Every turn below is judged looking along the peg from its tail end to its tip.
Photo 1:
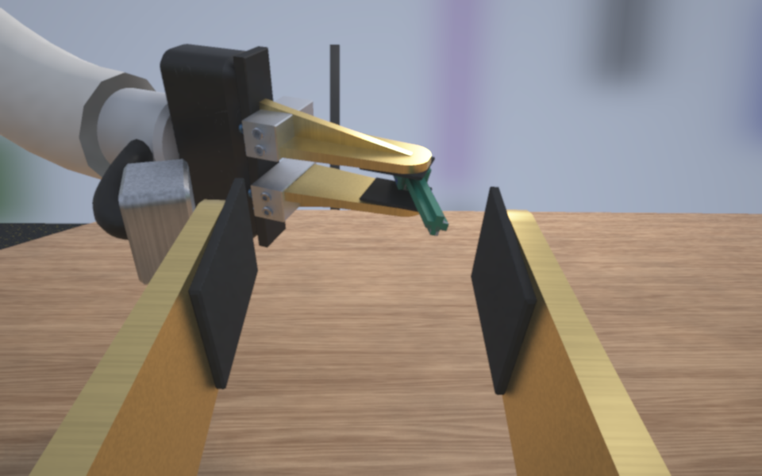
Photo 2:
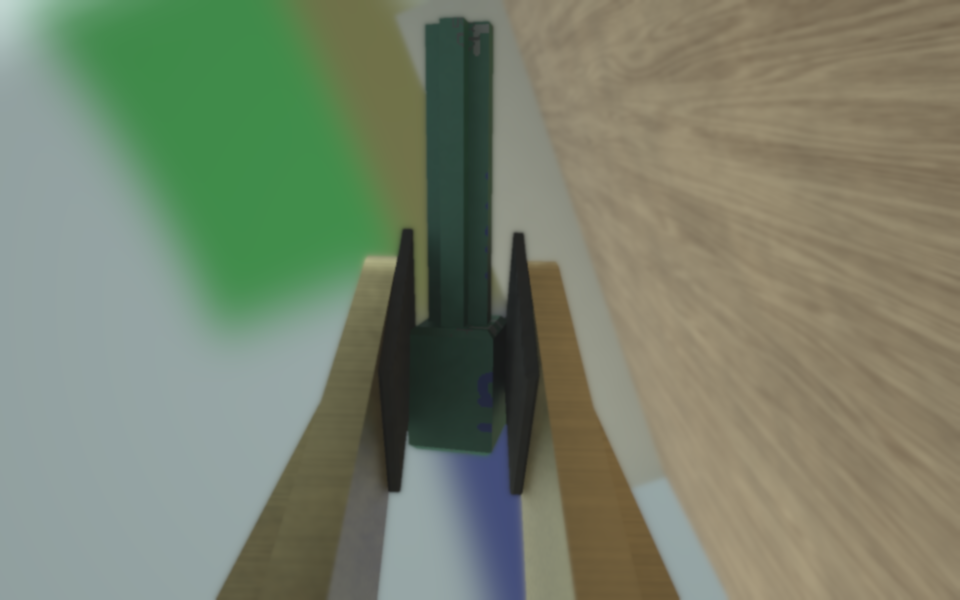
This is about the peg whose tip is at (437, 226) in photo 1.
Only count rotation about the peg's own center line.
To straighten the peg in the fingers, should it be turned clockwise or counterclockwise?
Clockwise
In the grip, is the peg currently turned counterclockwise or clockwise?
Counterclockwise
